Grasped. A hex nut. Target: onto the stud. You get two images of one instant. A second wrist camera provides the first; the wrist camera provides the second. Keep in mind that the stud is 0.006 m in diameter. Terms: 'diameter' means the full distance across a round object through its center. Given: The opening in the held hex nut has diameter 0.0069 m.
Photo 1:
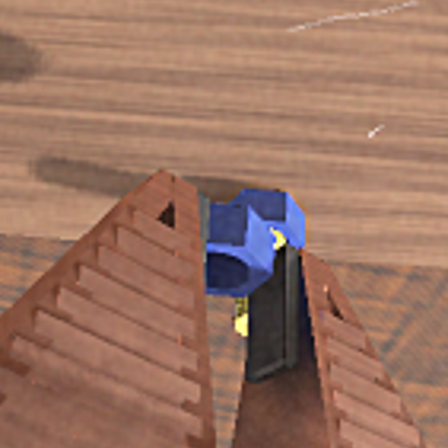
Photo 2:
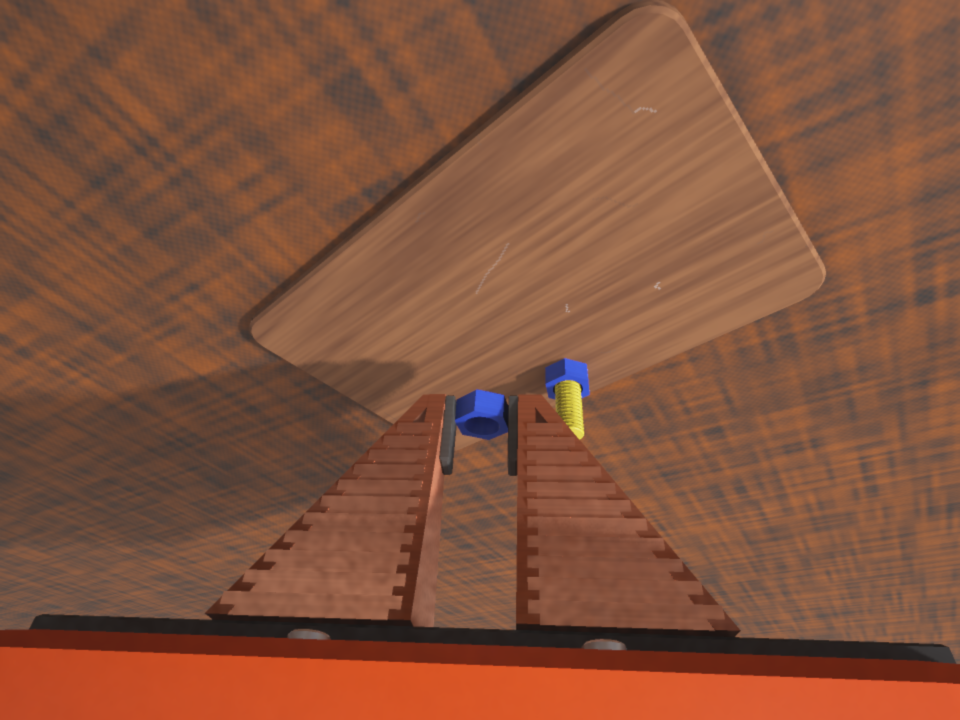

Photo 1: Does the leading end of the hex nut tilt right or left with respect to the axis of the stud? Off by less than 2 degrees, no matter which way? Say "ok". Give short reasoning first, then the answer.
Leading end at (223, 229)
10 mm back along its center line: (211, 312)
If it were straight, that would be at (217, 311)
The difference has a component of 5.4 px left
At about 10.11 px/mm, that's 5.4 / 10.11 = 0.5 mm
Its rear end leans asin(0.5 / 10) = 3° that way, so its leading end points right
Answer: right

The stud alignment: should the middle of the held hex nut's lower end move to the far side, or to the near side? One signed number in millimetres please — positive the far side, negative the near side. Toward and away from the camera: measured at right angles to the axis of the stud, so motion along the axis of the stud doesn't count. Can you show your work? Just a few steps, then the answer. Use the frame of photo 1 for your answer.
Photo 1: leading end at (223, 229), stud at (257, 326)
Photo 2: leading end at (483, 403), stud at (570, 435)
Let g be the gap along the axis, d the offset away from photo 1's camera, and s the offset to the right in photo 1
s ≈ -4.5 mm
In photo 1 it looks -9.8 mm out along the axis: 0.86 g + 0.52 d + 0.01 s = -9.8
In photo 2 it looks -16.6 mm across the axis (right is positive): 0.57 d + 0.82 s = -16.6
Solving: g = 2.4 mm, d = -22.6 mm
Answer: 22.6

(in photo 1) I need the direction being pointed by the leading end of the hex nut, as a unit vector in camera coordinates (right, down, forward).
[0.12, -0.77, 0.63]

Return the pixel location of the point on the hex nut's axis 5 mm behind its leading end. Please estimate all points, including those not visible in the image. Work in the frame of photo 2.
(481, 425)

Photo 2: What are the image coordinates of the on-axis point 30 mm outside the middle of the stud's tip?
(578, 573)

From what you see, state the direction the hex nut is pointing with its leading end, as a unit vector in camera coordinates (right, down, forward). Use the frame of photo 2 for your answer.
[0.07, -0.80, 0.60]

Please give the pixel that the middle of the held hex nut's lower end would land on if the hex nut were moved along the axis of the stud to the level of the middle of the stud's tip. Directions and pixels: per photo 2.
(484, 394)

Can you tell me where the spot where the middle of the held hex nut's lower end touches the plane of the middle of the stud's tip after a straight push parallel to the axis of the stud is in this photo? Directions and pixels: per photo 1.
(224, 211)

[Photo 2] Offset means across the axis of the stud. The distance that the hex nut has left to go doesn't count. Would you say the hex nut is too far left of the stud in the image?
Yes
